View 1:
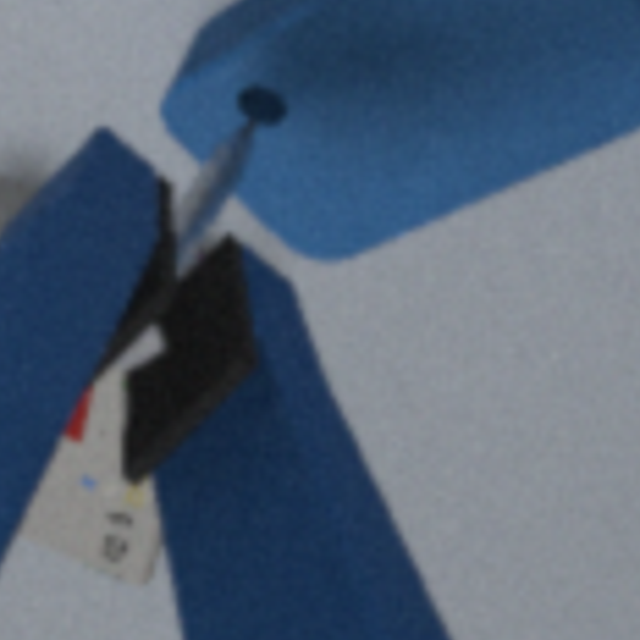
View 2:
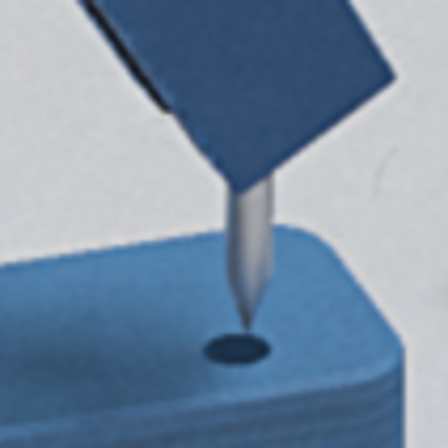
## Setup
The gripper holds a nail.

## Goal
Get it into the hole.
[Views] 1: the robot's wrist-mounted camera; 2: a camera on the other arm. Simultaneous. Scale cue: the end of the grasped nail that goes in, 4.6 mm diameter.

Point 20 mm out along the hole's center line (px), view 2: [230, 161]
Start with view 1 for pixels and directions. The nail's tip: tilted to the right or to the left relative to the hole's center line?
Right
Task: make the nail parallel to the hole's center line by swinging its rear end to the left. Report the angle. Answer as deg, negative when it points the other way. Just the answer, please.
-7
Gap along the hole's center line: 1.7 mm
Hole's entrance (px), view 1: [261, 106]
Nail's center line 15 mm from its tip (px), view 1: [209, 193]
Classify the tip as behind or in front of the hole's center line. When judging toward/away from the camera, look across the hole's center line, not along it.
Behind
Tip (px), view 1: [254, 121]
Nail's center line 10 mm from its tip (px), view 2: [248, 243]
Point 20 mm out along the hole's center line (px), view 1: [216, 218]
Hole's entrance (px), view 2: [237, 349]
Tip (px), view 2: [247, 329]
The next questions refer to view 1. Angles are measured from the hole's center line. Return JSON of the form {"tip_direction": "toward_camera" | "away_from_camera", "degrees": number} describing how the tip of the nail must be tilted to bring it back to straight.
{"tip_direction": "toward_camera", "degrees": 3}
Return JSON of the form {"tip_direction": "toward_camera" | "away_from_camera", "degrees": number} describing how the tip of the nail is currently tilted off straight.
{"tip_direction": "away_from_camera", "degrees": 3}
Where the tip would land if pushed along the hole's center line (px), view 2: [247, 345]
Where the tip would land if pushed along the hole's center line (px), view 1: [258, 112]
